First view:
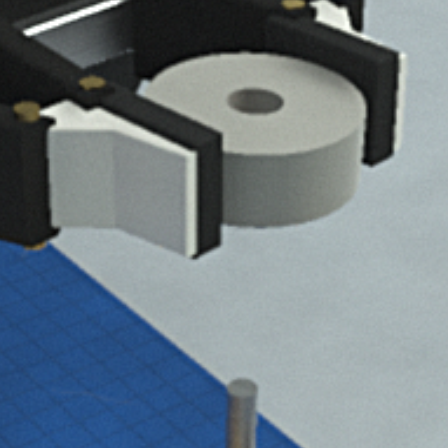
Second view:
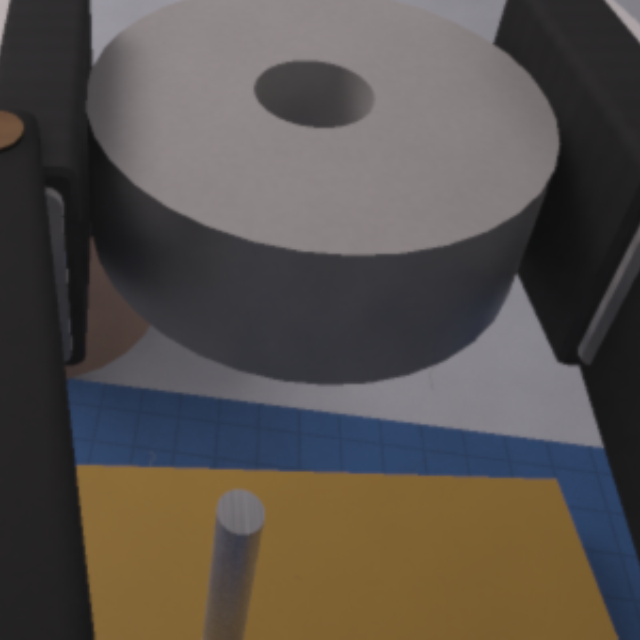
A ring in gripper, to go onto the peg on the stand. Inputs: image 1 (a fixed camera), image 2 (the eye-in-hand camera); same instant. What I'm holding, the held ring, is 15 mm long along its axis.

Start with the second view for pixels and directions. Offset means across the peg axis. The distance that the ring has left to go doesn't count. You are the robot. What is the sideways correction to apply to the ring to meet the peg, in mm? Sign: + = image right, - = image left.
-1.3 mm
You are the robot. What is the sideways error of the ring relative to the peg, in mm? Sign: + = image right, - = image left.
+1.3 mm
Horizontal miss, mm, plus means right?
1.3 mm
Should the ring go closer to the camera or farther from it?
Closer
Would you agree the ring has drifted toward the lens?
No
